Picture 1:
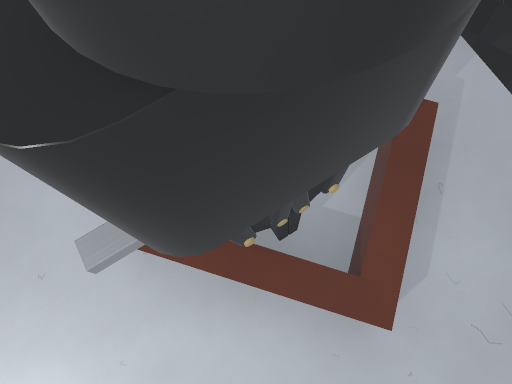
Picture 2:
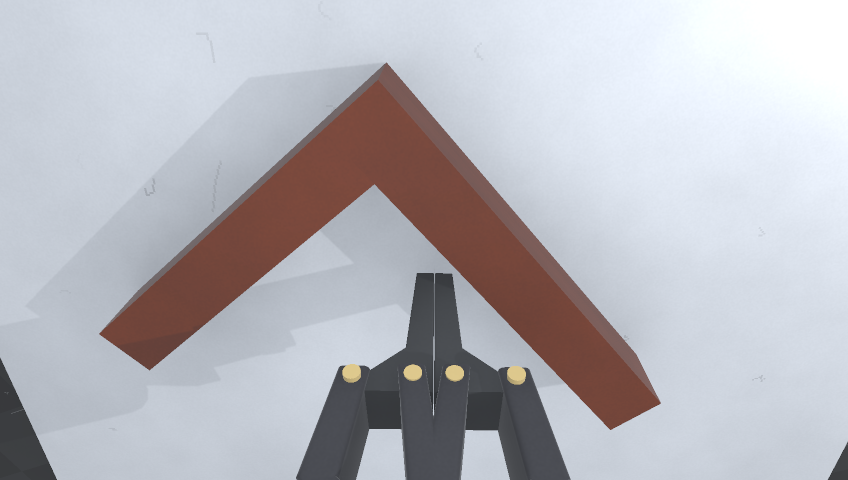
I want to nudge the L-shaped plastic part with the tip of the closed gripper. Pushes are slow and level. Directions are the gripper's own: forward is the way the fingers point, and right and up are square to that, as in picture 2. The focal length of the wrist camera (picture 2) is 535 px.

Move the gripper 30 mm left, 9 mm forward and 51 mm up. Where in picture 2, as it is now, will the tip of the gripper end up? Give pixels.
(326, 131)

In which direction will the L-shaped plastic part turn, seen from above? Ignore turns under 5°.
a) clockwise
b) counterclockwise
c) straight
c

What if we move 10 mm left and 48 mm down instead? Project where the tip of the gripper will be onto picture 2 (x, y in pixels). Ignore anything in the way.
(407, 387)

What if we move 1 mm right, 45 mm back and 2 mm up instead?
(438, 409)

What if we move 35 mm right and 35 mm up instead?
(560, 201)
